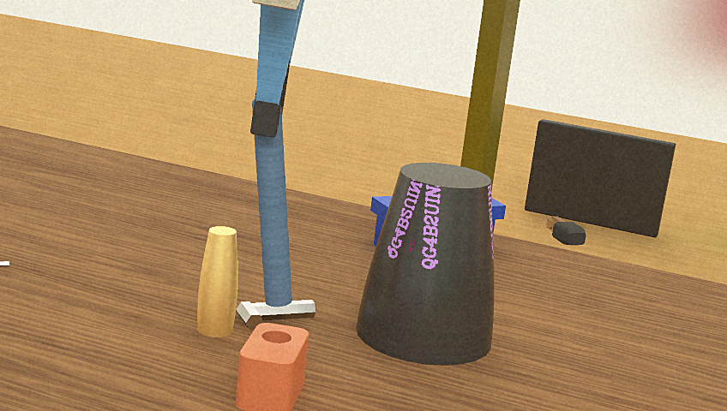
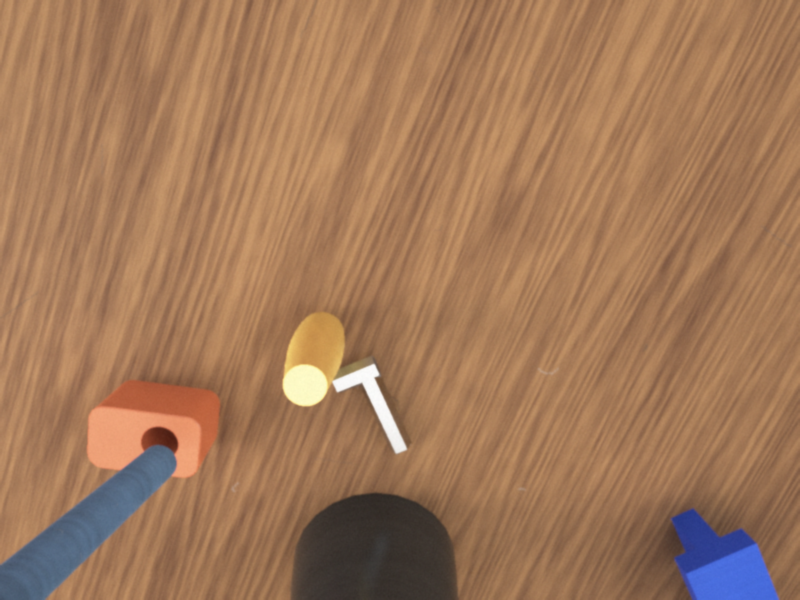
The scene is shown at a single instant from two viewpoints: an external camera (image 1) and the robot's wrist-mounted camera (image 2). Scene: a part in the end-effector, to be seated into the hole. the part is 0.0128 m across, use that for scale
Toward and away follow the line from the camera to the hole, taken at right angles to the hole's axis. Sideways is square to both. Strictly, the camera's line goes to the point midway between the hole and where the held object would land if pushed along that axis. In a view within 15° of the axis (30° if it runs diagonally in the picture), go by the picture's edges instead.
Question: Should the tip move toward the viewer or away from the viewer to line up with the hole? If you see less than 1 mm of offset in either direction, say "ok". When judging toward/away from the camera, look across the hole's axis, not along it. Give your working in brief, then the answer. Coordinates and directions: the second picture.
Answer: The second picture: tip at (159, 462), hole at (159, 443)
The first picture: tip at (278, 301), hole at (276, 336)
Let g be the gap along the axis, d the offset away from the second picture's camera, and s the offset to the right in the second picture
s ≈ 3.9 mm
In the second picture it looks 5.3 mm out along the axis: 0.56 g + 0.83 d - 0.01 s = 5.3
In the first picture it looks 16.8 mm out along the axis: 0.91 g - 0.26 d + 0.31 s = 16.8
Solving: g = 15.9 mm, d = -4.3 mm
=> Away
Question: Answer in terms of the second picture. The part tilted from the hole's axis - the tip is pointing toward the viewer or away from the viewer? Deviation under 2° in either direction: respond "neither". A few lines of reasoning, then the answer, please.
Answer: If it were straight, the part would be seen about 35° from end-on
It's seen about 32° from end-on
Its back end leans 35 - 32 = 3° toward the viewer, so its tip points away from the viewer
=> Away
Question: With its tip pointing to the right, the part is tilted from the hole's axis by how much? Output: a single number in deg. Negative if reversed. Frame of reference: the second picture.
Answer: 8
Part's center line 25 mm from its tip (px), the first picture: (275, 252)
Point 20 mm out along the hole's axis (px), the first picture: (280, 297)
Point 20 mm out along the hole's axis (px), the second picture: (138, 471)
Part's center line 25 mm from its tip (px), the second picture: (123, 494)
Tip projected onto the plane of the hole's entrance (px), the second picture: (174, 441)
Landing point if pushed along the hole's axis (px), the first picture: (275, 331)
